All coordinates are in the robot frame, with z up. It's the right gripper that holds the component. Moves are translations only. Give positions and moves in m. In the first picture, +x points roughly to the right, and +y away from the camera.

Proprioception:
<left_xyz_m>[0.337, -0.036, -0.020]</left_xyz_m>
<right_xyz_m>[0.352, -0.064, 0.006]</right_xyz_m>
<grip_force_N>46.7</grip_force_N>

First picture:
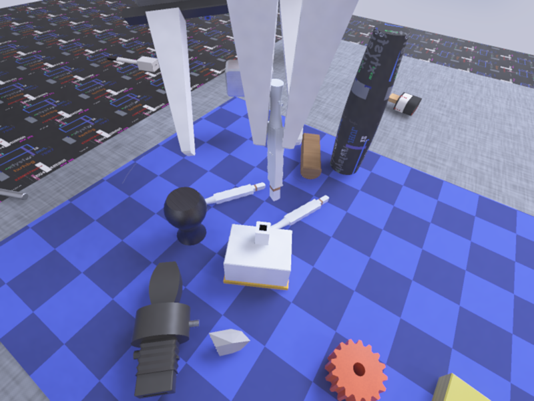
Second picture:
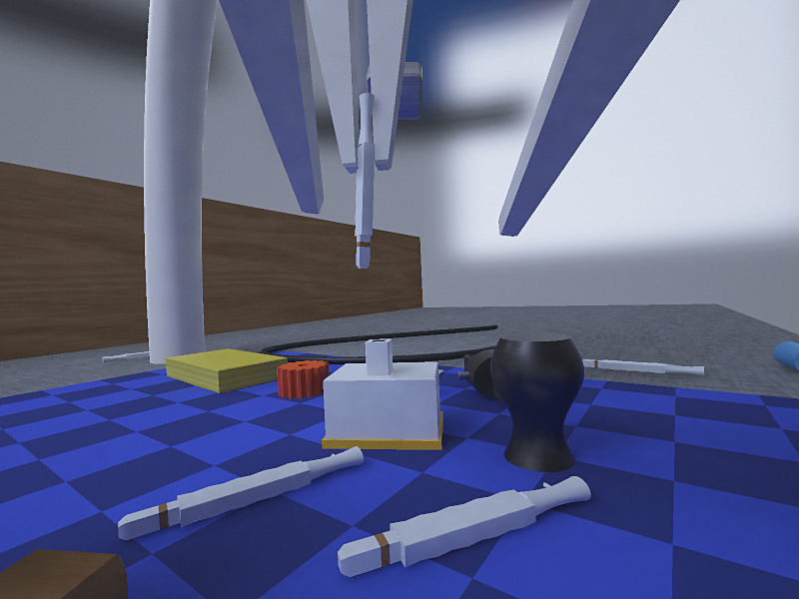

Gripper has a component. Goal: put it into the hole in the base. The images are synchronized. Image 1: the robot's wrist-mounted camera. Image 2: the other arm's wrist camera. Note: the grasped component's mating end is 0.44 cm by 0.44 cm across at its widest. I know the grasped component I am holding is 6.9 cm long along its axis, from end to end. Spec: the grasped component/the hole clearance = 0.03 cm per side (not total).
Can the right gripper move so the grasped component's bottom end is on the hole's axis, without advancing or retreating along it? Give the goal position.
[0.347, -0.063, 0.006]
